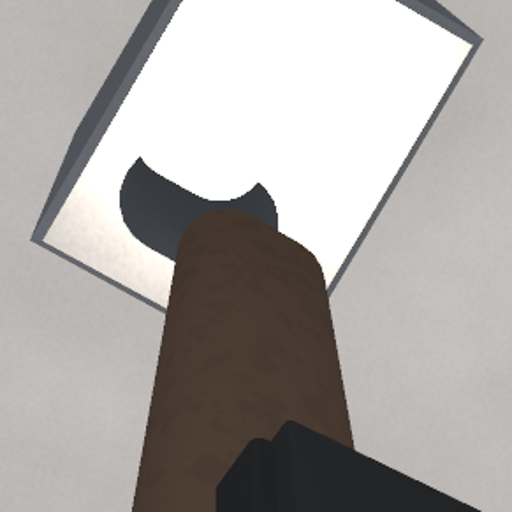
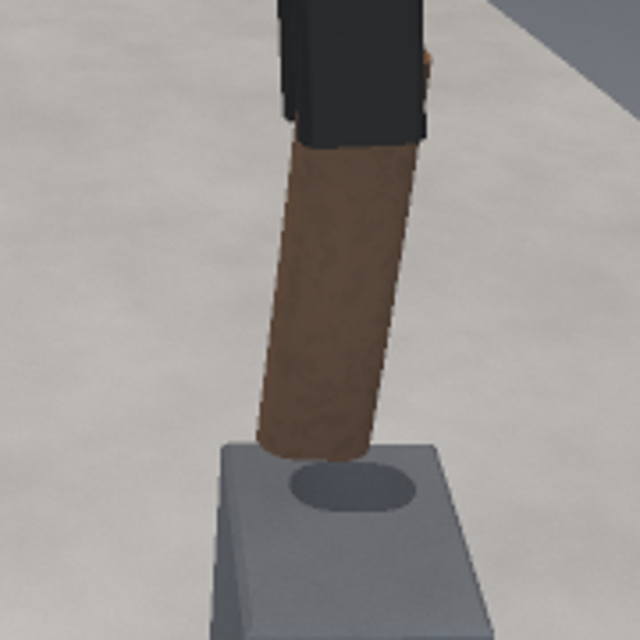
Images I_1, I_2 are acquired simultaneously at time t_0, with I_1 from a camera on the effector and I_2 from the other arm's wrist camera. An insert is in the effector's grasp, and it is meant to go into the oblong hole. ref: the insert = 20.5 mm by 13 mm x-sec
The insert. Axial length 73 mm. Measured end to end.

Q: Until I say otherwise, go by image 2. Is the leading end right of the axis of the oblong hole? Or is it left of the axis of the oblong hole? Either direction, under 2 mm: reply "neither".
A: Left
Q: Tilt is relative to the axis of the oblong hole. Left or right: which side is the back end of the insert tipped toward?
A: Right
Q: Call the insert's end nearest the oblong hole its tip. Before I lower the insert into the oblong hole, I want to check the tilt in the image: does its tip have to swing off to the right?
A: Yes
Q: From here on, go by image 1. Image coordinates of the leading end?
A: [251, 271]
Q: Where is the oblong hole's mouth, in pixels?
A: [199, 211]
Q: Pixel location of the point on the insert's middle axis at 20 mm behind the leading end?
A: [251, 346]
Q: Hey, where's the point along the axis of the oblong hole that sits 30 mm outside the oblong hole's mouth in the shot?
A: [197, 316]
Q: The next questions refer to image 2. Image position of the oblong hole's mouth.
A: [352, 486]
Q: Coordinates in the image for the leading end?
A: [312, 440]
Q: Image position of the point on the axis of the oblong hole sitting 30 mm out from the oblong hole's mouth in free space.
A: [368, 342]
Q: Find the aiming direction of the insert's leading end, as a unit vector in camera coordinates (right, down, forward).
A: [-0.06, 0.85, 0.52]
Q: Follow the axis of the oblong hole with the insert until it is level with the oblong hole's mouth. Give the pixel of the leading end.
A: [308, 485]
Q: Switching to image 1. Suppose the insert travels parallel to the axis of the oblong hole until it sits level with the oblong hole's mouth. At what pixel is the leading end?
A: [248, 240]
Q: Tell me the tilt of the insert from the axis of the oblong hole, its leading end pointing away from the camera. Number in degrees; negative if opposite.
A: 2
